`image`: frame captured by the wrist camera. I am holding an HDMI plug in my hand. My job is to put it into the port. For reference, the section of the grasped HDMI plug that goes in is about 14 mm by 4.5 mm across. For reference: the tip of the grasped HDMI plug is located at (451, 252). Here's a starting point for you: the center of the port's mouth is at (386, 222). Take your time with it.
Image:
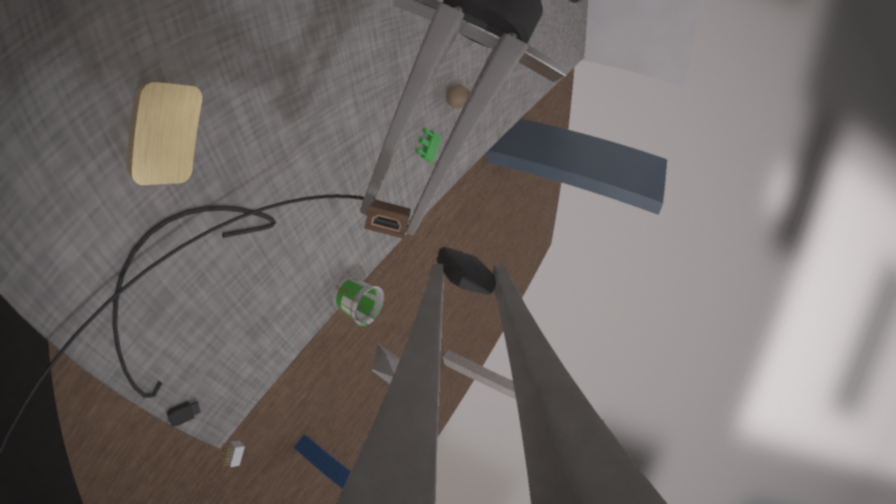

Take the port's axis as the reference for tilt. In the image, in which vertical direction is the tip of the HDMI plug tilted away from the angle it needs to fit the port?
Up
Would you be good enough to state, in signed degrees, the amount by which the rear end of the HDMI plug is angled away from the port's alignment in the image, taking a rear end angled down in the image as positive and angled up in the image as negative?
+3°
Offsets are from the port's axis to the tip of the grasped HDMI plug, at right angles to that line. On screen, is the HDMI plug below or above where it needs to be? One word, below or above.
below
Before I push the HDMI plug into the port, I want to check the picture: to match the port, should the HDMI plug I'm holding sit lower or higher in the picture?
higher
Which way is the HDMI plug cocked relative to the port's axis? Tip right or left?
Left
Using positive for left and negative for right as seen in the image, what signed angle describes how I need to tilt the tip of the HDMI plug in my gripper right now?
-12°
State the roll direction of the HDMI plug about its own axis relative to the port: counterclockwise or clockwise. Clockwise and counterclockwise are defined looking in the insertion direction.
Clockwise
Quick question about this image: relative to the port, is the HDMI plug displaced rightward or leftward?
It's displaced rightward.
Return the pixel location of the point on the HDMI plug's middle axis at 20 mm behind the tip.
(465, 269)
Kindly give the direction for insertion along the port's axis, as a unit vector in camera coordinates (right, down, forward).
[-0.08, -0.32, 0.94]
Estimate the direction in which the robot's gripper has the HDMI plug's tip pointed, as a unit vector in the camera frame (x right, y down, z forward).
[-0.29, -0.36, 0.89]
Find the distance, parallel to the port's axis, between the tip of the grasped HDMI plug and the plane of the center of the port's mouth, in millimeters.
Unclear from nearly end-on: probably 16 to 36 mm. A side view would help.
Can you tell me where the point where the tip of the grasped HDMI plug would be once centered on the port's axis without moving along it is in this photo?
(382, 232)
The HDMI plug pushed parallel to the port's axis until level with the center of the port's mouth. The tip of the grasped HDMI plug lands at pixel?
(448, 241)
